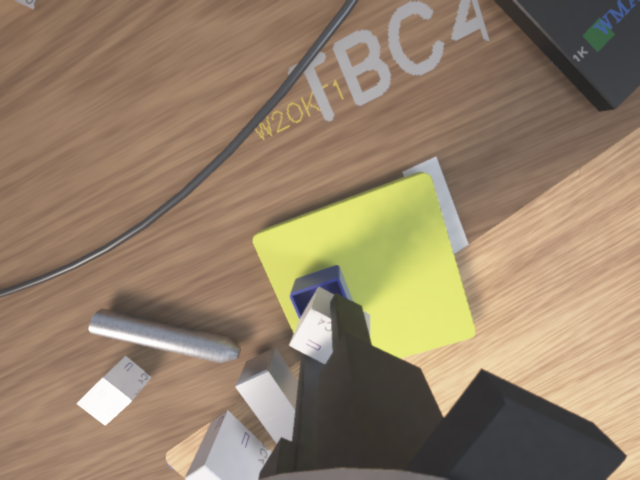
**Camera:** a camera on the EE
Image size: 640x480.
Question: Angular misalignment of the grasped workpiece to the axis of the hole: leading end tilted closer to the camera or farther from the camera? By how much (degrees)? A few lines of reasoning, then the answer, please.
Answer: Leading end at [333, 317]
20 mm back along its center line: [329, 340]
If it were straight, that would be at [333, 340]
The difference has a component of 1.3 px farther from the camera
At about 2.01 px/mm, that's 1.3 / 2.01 = 0.6 mm
Its rear end leans asin(0.6 / 20) = 2° that way, so its leading end points closer to the camera
So: closer, 2 degrees
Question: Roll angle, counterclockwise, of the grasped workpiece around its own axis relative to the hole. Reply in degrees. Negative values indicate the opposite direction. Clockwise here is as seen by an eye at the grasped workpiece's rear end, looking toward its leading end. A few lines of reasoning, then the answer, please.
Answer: Across its leading end, its midline runs from [308, 303] to [359, 330]
Matched to the hole, that would run from [323, 292] to [343, 341]
So it's rolled about 42° counterclockwise
So: 42
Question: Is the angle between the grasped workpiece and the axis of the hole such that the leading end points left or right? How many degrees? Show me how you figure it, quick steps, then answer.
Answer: Leading end at [333, 317]
20 mm back along its center line: [329, 340]
If it were straight, that would be at [333, 340]
The difference has a component of 4.1 px left
At about 2.29 px/mm, that's 4.1 / 2.29 = 1.8 mm
Its rear end leans asin(1.8 / 20) = 5° that way, so its leading end points right
So: right, 5 degrees
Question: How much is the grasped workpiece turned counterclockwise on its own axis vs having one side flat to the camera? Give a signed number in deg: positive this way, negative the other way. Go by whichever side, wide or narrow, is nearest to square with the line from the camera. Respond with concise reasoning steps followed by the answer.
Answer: Across its leading end, its midline runs from [308, 303] to [359, 330]
Square to the camera, that would run from [305, 311] to [362, 323]
So it's rolled about 18° clockwise
So: -18
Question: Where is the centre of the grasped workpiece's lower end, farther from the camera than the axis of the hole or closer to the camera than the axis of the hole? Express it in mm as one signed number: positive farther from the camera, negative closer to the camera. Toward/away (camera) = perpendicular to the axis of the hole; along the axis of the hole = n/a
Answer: -0.8
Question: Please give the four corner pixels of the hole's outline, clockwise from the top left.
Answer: [291, 295], [337, 280], [357, 333], [313, 346]
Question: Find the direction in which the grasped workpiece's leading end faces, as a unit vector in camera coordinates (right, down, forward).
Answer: [0.14, -0.30, 0.94]
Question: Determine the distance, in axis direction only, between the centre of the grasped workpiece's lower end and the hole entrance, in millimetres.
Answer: 3.6 mm
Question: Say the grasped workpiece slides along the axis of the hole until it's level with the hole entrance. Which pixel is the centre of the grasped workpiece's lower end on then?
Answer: [334, 313]
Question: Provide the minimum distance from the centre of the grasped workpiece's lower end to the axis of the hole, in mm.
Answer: 4.5 mm
